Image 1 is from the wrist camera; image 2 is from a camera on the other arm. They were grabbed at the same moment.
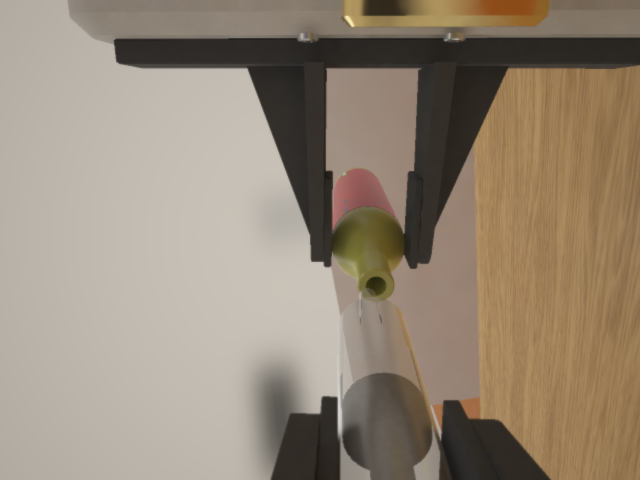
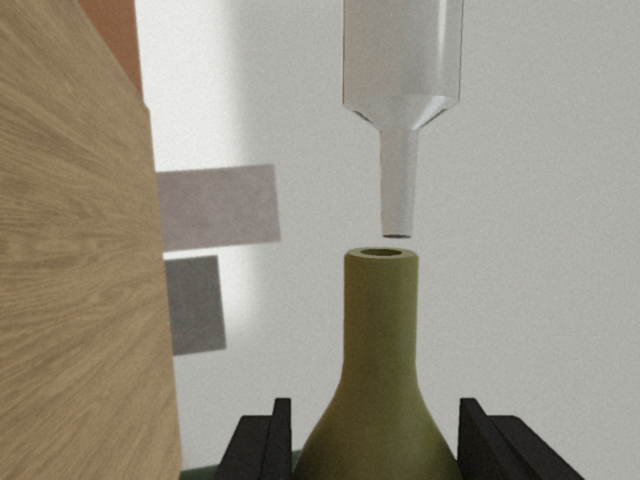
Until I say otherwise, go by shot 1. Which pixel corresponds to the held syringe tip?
(367, 295)
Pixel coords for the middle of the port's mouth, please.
(376, 286)
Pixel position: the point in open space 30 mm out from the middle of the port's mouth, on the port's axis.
(389, 355)
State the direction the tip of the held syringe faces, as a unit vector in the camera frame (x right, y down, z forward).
[0.04, -0.29, 0.96]
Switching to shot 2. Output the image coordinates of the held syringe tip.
(396, 236)
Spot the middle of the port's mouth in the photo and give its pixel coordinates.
(381, 252)
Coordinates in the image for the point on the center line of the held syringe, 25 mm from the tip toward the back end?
(401, 20)
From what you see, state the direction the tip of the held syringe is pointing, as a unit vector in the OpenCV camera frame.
[0.00, 0.99, 0.13]
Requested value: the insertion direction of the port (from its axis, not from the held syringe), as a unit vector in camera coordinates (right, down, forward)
[0.00, 0.99, 0.13]
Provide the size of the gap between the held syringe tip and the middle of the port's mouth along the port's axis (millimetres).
2 mm
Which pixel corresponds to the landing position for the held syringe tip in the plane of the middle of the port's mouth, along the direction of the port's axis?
(396, 249)
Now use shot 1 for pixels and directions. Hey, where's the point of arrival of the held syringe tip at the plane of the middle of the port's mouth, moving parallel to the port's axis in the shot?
(366, 292)
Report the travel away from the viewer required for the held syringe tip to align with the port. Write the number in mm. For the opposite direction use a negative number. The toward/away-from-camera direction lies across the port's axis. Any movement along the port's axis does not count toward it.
-1
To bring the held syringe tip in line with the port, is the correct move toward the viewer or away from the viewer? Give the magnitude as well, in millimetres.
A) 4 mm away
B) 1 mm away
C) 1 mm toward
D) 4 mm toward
C
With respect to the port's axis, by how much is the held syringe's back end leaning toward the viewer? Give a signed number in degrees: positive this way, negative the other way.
0
